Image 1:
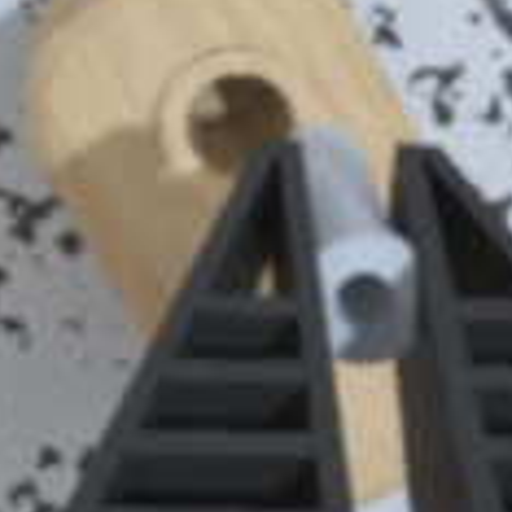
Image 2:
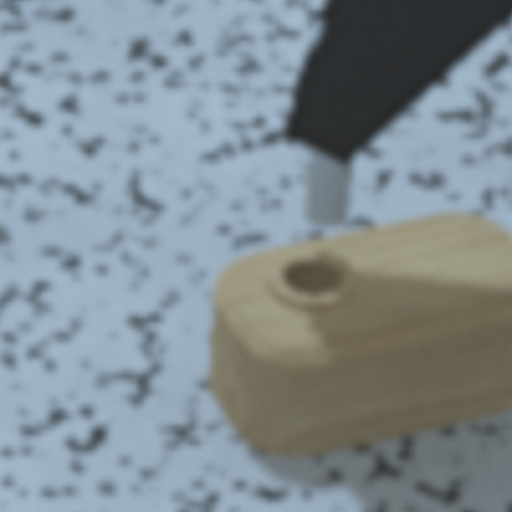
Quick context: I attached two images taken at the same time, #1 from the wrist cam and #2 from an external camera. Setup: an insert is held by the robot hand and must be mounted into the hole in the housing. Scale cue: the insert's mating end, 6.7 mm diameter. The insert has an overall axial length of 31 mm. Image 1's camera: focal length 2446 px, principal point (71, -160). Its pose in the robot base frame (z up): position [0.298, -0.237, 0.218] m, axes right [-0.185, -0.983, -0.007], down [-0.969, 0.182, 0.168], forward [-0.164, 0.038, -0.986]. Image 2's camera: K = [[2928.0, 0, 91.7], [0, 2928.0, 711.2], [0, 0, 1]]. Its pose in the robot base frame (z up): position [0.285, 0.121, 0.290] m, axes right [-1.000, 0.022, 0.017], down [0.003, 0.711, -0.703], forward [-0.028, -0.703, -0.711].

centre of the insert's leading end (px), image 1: (321, 163)
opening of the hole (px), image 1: (239, 127)
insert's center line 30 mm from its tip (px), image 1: (362, 294)
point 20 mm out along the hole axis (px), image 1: (255, 202)
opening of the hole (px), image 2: (312, 276)
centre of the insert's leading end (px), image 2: (326, 215)
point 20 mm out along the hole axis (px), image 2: (322, 166)
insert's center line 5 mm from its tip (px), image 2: (328, 187)
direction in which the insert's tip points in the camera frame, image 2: [-0.02, 0.70, 0.71]
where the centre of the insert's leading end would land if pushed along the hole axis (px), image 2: (322, 253)
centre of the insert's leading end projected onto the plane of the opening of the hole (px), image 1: (313, 138)

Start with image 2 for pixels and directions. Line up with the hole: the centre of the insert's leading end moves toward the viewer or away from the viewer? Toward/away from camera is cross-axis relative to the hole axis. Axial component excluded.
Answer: toward

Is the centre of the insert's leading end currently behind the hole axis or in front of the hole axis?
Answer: behind

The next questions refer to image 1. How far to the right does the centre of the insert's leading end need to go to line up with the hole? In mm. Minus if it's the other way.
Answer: -5.7

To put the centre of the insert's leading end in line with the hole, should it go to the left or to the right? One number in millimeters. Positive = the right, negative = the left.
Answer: -5.7
